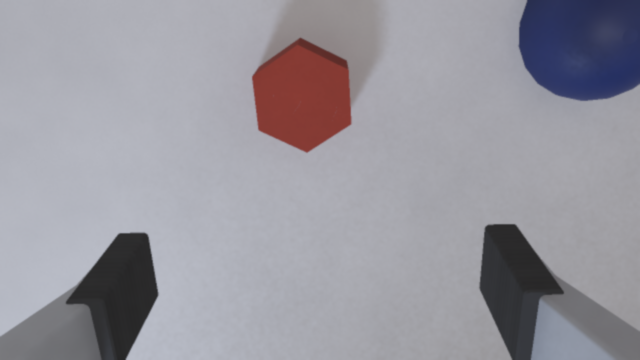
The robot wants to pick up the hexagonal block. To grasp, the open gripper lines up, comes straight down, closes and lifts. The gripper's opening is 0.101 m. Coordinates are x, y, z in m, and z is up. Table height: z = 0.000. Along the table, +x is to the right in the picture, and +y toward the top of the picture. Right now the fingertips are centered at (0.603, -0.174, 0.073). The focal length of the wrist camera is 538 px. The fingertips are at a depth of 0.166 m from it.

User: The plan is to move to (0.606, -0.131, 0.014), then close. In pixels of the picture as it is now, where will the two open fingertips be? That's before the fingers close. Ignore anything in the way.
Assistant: (196, 88) and (462, 80)

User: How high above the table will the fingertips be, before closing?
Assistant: 0.014 m

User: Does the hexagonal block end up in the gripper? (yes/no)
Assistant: yes
